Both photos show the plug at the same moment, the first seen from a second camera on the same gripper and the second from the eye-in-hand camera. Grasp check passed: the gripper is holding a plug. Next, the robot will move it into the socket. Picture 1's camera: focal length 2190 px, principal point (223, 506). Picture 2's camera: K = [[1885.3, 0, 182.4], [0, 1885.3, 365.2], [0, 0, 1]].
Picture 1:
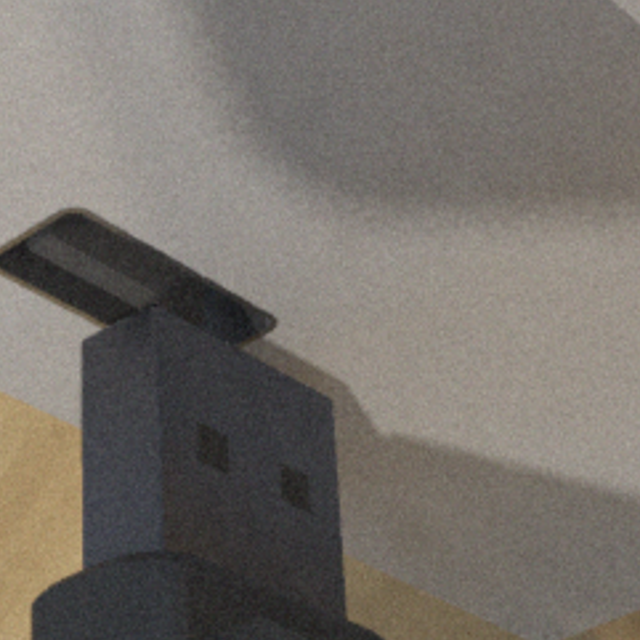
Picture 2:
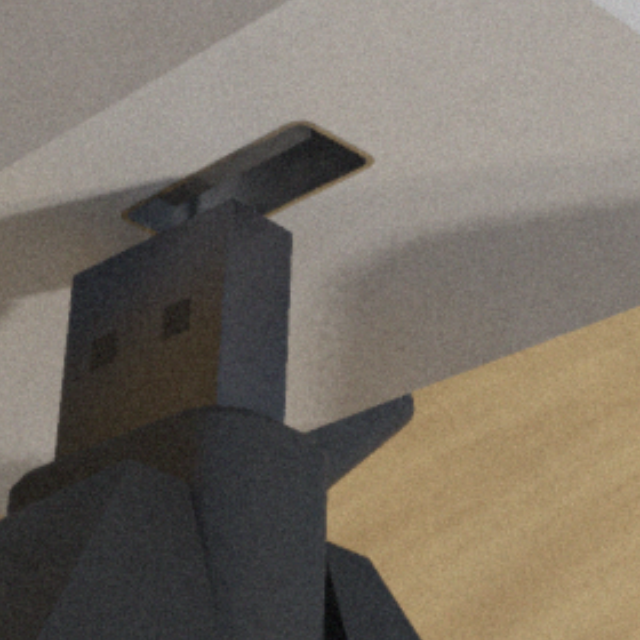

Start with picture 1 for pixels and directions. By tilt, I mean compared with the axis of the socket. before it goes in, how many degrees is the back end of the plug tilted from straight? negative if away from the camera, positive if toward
-2.5°
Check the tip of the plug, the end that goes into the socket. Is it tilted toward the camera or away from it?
Toward the camera
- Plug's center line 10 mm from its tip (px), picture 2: (167, 429)
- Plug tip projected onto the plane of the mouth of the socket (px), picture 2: (180, 220)
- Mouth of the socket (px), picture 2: (244, 188)
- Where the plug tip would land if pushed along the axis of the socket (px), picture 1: (207, 332)
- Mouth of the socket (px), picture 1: (135, 292)
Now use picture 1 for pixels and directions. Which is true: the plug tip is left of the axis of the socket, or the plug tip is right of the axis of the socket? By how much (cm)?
Right, 0.30 cm
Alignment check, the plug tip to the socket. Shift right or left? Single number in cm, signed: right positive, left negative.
-0.30
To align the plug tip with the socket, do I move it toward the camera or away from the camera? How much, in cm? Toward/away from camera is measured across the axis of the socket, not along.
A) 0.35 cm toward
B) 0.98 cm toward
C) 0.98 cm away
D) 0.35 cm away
A
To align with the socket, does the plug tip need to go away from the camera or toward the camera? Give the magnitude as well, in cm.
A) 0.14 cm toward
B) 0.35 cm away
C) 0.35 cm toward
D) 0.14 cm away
C
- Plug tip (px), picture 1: (210, 368)
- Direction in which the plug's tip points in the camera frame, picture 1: [-0.04, -0.90, 0.43]
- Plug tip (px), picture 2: (180, 252)
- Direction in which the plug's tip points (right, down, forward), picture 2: [0.06, -0.89, 0.45]
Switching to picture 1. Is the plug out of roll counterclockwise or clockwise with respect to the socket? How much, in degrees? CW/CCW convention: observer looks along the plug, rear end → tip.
Clockwise, 0.3 degrees
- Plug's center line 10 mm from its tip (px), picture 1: (218, 578)
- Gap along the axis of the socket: 0.18 cm
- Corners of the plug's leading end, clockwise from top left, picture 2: (70, 272), (232, 193), (295, 230), (133, 304)
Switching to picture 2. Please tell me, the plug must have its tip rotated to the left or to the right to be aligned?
To the left.
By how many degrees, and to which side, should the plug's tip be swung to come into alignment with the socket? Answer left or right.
2.7 degrees, left
